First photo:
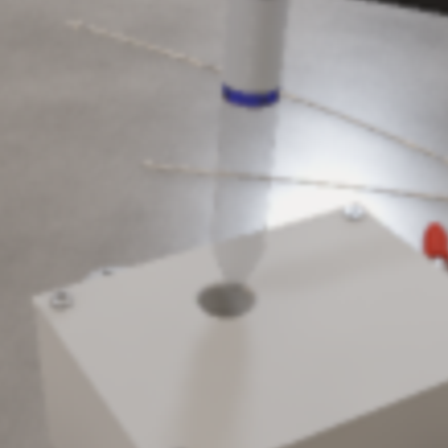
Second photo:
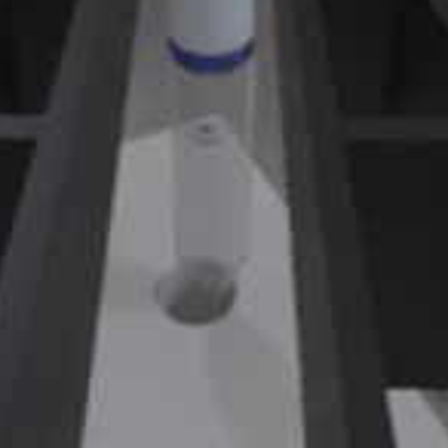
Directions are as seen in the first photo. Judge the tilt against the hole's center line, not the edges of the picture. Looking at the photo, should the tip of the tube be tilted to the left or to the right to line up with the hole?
To the right.

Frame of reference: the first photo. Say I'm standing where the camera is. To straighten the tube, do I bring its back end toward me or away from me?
Toward

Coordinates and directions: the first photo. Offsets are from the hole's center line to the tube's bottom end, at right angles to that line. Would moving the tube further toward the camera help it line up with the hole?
Yes

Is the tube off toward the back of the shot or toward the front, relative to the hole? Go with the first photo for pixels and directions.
Toward the back

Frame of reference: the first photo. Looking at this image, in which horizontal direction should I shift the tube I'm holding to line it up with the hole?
To the left.

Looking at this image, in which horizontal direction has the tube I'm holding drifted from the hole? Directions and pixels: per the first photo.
To the right.
